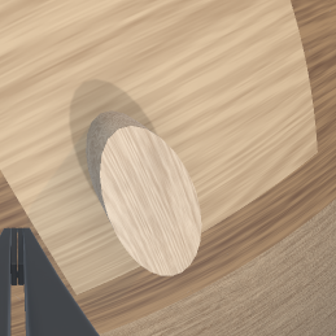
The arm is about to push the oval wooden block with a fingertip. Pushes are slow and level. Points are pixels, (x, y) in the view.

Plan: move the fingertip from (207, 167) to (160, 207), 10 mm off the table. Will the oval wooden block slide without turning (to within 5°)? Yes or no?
No
